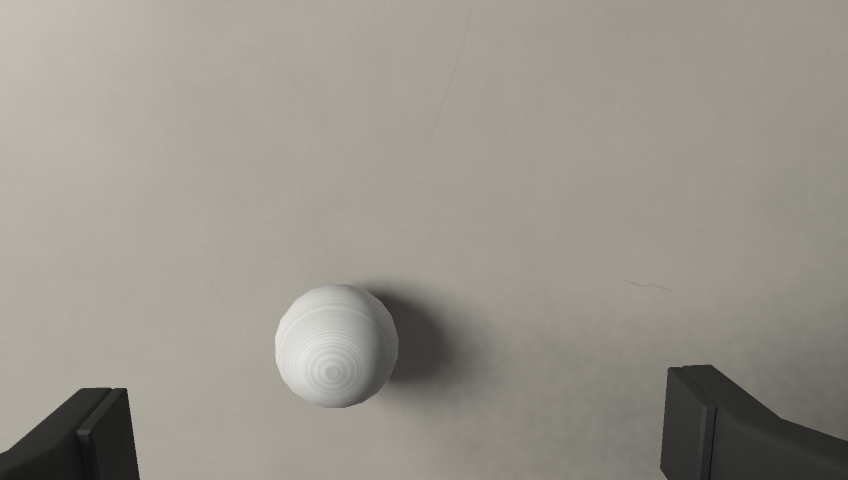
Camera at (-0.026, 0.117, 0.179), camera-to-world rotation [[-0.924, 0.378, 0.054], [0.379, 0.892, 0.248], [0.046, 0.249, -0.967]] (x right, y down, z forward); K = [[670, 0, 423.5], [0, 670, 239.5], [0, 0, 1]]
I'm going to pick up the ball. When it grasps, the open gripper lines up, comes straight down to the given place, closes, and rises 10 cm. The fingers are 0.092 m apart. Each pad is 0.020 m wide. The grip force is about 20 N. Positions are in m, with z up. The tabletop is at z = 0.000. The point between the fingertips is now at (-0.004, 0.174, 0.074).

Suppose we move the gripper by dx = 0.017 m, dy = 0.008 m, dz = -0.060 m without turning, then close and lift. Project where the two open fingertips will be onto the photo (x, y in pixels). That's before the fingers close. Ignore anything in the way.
(174, 365) and (523, 352)

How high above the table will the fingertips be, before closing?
0.015 m

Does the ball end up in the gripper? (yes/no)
yes

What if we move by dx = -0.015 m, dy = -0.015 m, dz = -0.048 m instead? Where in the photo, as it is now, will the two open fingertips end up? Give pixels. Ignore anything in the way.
(238, 252) and (625, 240)

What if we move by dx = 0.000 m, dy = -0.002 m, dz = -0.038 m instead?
(192, 341) and (595, 326)

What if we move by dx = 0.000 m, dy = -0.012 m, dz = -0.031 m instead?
(160, 313) and (590, 298)

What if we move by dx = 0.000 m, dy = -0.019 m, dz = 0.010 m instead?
(47, 372) and (653, 350)

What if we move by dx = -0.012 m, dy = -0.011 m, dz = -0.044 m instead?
(230, 279) and (624, 267)

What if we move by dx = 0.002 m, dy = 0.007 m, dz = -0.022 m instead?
(182, 412) and (621, 394)
